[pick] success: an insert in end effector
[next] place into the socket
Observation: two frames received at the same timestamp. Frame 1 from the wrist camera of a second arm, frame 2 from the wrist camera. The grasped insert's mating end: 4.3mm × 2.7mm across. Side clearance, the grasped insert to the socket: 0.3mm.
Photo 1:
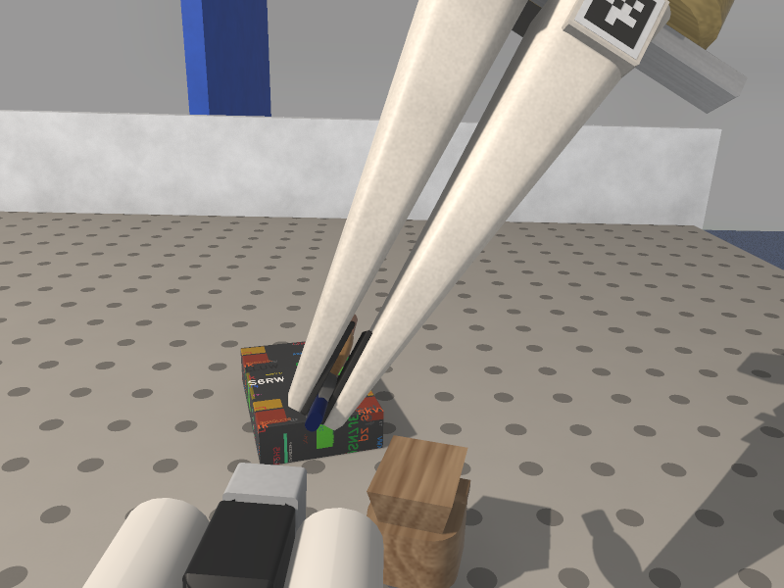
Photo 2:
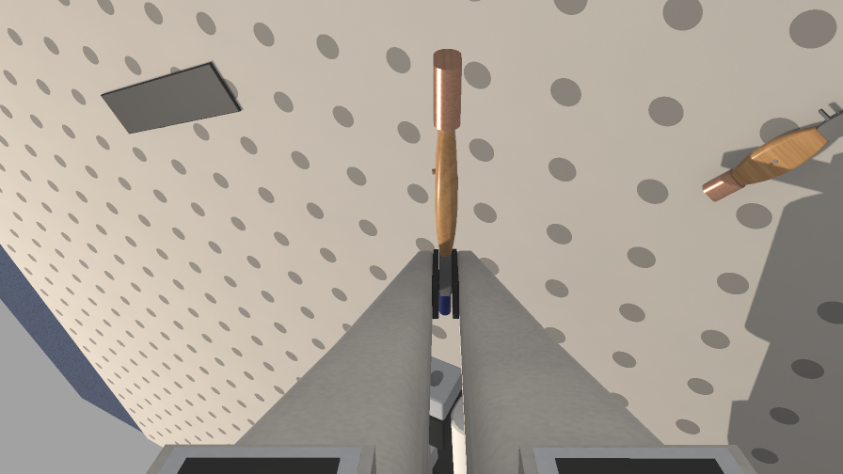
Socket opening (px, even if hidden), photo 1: [272, 498]
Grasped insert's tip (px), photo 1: [313, 422]
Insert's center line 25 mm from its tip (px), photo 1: [330, 371]
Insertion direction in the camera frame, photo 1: [-0.04, 0.29, -0.96]
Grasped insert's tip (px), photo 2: [445, 308]
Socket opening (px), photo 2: [435, 378]
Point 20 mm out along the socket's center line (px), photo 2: [434, 327]
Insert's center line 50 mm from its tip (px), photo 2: [446, 112]
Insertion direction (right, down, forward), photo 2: [0.03, 0.73, 0.68]
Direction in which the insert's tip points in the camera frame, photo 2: [0.02, 0.75, 0.66]
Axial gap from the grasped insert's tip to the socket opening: 25.9 mm
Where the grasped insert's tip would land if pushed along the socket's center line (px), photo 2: [445, 376]
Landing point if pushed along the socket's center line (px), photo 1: [286, 508]
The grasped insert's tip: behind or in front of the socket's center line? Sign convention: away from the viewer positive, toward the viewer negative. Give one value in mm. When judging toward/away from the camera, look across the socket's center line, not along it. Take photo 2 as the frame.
0.5
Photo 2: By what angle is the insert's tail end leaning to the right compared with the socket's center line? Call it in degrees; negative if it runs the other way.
0.8
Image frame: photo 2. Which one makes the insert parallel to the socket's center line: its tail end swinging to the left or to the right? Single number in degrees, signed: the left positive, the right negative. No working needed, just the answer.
0.8
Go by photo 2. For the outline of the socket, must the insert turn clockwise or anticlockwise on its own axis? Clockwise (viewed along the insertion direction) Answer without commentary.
Clockwise
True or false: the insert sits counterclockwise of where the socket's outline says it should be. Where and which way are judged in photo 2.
True.
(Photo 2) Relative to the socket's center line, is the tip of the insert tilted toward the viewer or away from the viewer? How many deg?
Toward, 2.1°
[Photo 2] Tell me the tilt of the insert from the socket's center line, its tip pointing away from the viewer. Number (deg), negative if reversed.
-2.1
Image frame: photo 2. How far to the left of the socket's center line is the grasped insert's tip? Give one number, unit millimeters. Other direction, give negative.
-2.5
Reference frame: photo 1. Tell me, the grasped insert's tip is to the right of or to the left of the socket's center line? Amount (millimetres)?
Right, 2.4 mm
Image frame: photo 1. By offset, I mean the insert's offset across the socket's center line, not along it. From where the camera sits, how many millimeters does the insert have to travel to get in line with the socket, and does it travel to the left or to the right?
2.4 mm, to the left
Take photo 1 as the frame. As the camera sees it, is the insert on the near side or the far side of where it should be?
the far side
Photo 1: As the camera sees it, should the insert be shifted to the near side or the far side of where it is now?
the near side
